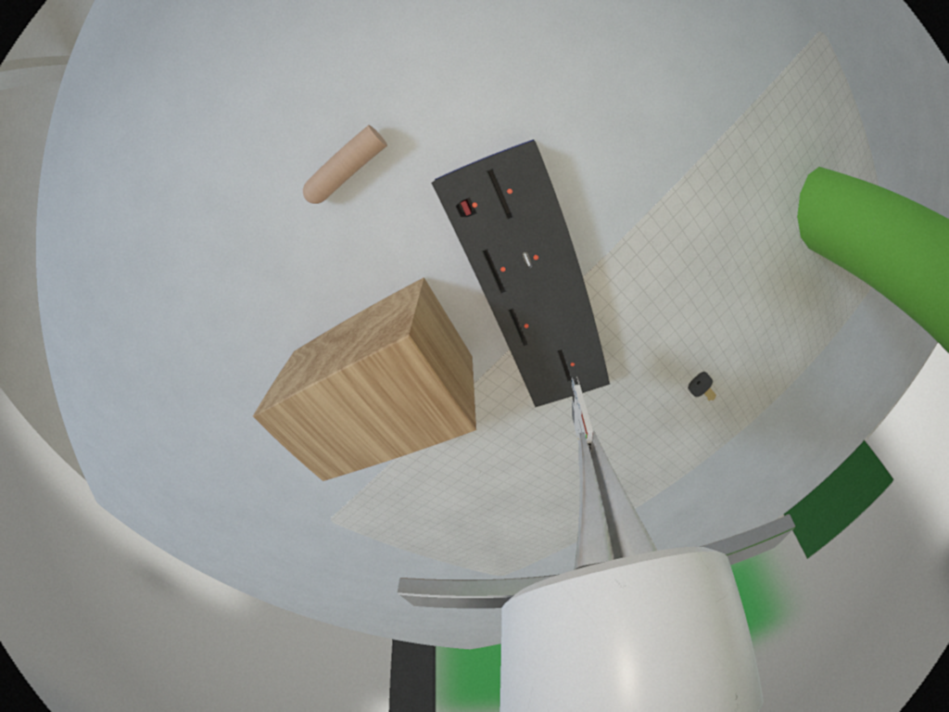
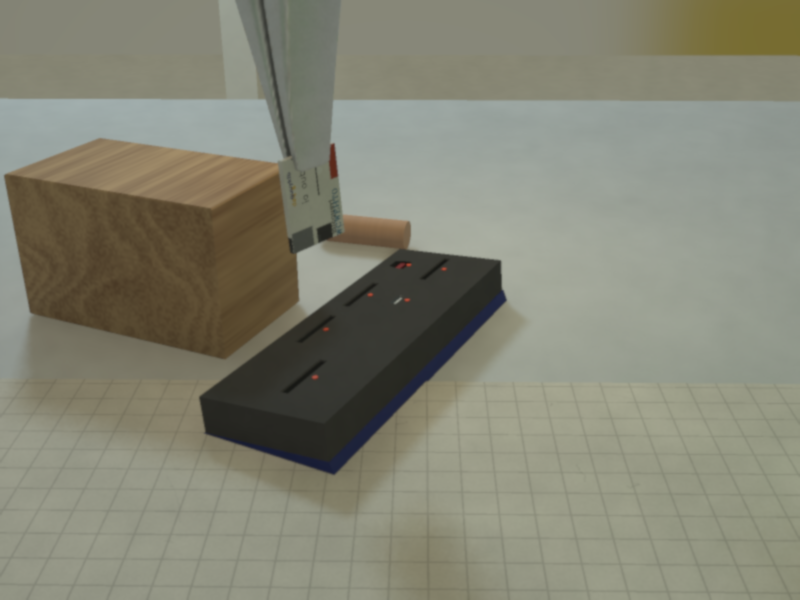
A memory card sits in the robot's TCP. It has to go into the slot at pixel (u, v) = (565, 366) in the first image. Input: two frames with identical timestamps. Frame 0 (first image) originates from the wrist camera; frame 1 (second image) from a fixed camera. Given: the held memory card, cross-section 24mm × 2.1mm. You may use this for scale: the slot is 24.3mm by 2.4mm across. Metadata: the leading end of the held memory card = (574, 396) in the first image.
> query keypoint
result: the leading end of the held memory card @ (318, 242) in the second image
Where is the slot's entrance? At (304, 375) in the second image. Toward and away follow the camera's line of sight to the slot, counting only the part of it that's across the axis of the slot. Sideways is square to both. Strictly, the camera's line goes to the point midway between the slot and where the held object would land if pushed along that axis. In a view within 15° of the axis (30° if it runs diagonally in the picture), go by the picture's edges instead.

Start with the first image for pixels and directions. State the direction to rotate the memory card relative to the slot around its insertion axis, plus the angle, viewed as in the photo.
counterclockwise, 14°

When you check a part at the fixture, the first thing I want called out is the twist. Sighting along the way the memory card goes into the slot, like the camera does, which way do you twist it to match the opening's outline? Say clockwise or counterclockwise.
counterclockwise

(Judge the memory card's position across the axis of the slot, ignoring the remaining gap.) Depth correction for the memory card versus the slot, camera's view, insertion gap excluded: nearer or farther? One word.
farther

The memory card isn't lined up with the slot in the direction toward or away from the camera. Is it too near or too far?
Too near

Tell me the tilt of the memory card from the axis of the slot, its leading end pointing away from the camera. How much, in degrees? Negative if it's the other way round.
-1
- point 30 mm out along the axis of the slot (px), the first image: (574, 401)
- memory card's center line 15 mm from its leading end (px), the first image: (580, 420)
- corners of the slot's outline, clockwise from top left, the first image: (557, 351), (561, 349), (572, 380), (568, 381)
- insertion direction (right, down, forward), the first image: [0.04, -0.57, 0.82]
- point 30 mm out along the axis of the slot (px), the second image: (293, 296)
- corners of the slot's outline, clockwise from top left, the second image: (281, 391), (319, 360), (325, 361), (287, 392)
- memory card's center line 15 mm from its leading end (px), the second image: (312, 200)
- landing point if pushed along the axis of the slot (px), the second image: (331, 355)
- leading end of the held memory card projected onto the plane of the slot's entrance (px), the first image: (559, 344)

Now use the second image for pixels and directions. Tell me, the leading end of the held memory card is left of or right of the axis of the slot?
right

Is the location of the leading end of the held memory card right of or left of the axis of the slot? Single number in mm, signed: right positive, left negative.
10
